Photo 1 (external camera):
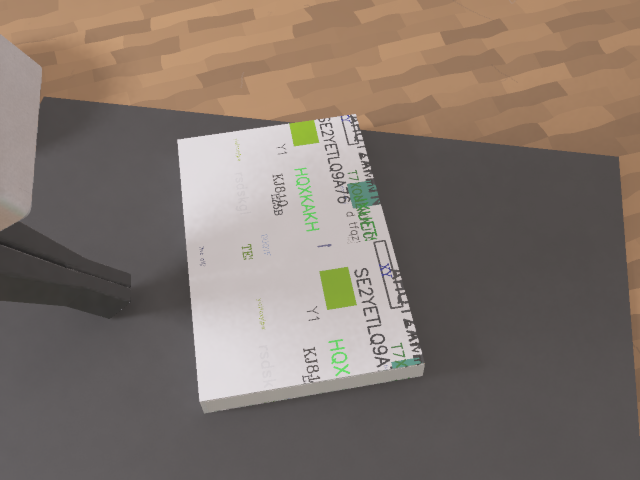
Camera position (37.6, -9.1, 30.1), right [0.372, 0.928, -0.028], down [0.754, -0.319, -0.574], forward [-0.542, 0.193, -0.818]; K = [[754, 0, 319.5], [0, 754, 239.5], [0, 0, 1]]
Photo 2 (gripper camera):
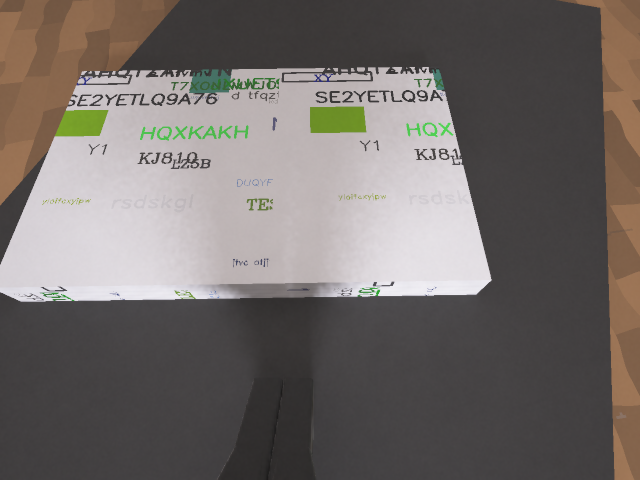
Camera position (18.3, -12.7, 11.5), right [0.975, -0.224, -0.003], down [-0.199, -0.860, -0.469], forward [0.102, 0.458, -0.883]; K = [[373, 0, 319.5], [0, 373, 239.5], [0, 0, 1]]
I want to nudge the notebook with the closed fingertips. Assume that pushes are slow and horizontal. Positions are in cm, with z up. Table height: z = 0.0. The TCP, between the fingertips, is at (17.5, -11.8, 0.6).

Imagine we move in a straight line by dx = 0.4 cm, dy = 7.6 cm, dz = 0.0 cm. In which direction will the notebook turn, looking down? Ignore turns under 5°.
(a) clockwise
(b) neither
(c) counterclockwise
b

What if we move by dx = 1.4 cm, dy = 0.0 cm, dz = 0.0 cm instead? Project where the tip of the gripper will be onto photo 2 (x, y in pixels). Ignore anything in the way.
(336, 392)
